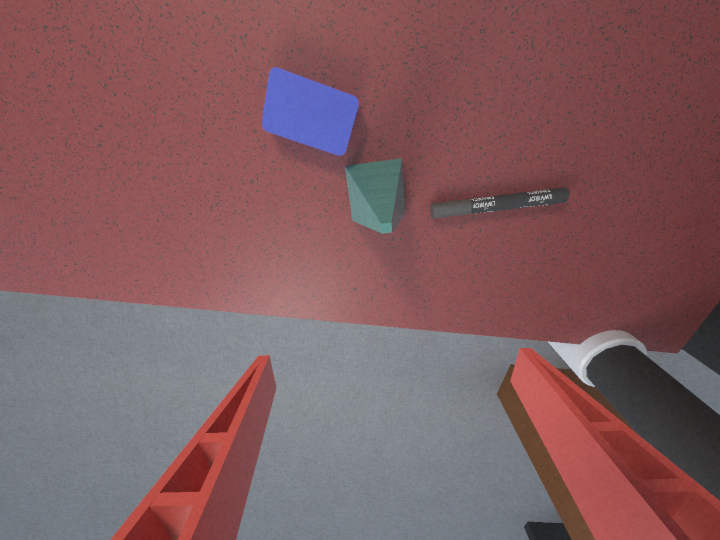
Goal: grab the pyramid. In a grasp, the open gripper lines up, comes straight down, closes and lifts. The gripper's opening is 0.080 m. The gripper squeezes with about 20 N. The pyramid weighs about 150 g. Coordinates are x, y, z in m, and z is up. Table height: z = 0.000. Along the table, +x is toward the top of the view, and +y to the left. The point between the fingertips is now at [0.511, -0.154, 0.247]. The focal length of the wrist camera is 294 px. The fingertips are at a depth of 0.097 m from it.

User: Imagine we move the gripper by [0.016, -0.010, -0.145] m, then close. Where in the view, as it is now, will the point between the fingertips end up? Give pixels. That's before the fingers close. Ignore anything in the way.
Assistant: [385, 206]

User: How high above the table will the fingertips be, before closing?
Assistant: 0.102 m

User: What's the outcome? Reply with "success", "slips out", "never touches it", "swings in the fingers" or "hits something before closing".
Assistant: success
